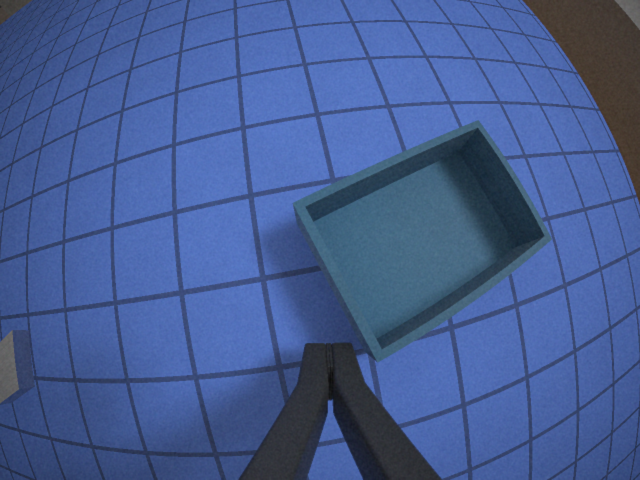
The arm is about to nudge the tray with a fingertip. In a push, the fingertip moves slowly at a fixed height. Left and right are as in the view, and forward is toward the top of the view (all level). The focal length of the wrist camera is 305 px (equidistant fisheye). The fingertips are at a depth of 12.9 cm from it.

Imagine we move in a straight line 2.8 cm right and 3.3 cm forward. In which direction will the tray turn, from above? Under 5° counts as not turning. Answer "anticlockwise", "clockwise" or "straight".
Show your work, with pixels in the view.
The push goes from (328, 360) to (388, 286).
In the view, it goes mostly up.
The center of mass is at (427, 233). Projected to the push's height, it's at (430, 230).
The push's line passes through the center of mass.
Pushing up, through the center of mass, slides it with almost no turn.
Answer: straight

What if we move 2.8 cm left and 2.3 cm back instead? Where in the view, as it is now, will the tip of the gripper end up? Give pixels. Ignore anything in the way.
(266, 405)

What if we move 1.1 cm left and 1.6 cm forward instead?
(303, 324)
